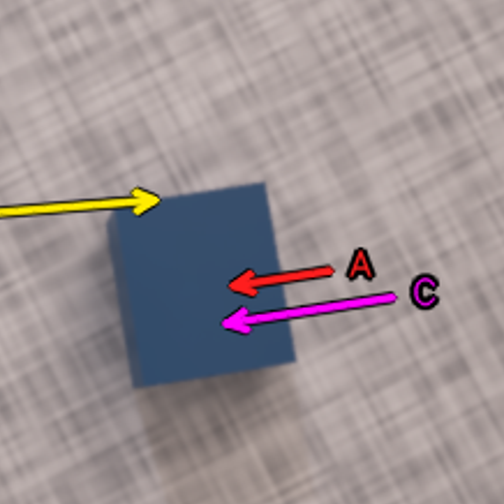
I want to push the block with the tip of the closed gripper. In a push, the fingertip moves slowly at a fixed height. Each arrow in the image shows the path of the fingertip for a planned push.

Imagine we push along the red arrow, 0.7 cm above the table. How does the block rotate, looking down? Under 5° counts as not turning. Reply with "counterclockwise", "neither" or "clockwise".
neither
